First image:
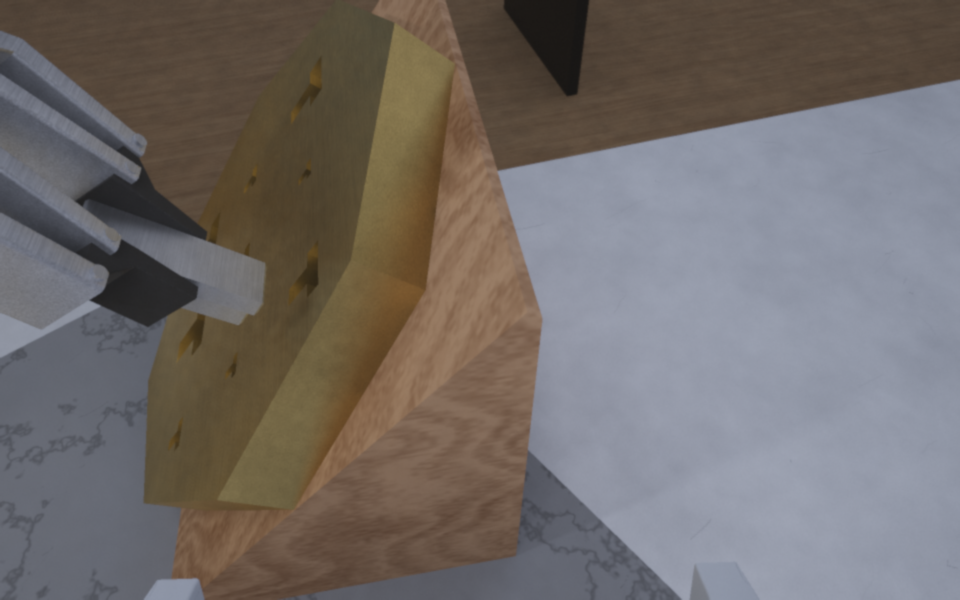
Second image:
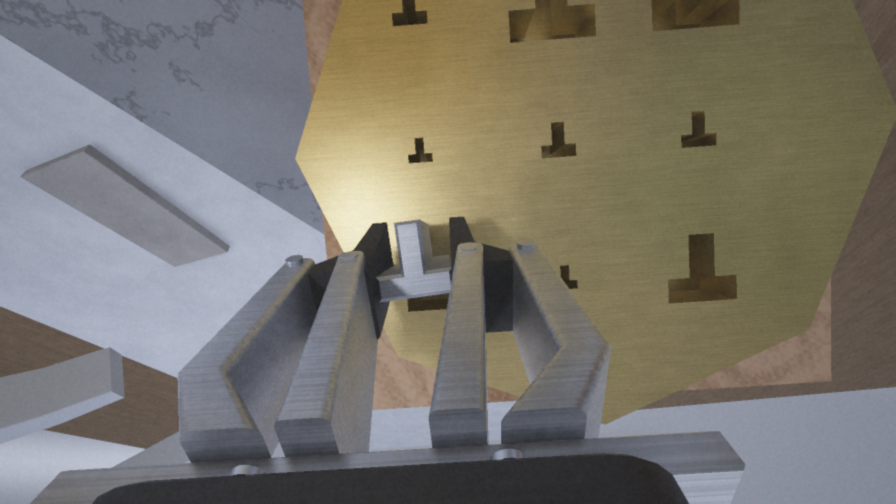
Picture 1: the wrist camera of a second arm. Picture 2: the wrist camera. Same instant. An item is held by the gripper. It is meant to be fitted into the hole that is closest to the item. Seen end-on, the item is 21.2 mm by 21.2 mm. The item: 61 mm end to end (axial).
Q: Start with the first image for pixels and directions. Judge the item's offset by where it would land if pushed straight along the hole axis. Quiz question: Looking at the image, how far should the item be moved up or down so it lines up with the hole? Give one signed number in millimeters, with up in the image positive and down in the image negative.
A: +13.3 mm

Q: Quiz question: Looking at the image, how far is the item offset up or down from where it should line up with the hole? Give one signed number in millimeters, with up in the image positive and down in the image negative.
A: -13.3 mm

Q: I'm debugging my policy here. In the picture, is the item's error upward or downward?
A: Downward

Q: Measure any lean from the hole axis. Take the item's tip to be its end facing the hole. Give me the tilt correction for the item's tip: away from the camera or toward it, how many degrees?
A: Away from the camera, 2°

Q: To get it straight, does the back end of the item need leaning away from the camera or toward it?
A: Toward the camera

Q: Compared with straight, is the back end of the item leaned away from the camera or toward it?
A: Away from the camera

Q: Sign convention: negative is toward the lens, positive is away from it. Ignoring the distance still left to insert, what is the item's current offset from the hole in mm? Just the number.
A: 12.2

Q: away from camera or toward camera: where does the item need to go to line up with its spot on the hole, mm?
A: toward camera, 12.2 mm
